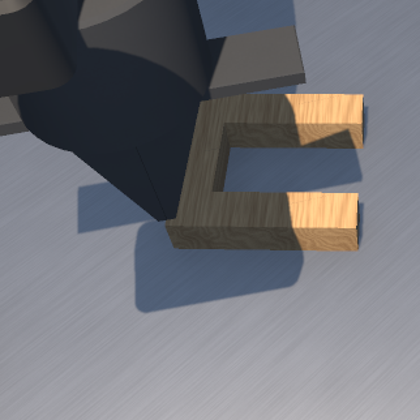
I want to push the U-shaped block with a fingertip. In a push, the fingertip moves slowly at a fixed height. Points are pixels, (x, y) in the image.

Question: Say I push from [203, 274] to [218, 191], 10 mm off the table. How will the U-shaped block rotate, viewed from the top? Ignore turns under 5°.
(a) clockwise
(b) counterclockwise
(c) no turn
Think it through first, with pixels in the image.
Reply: In the image, it goes mostly up.
The center of mass is at [258, 168].
The push's line passes left of the center of mass.
Pushing up, left of the center of mass, turns it clockwise.
Answer: a
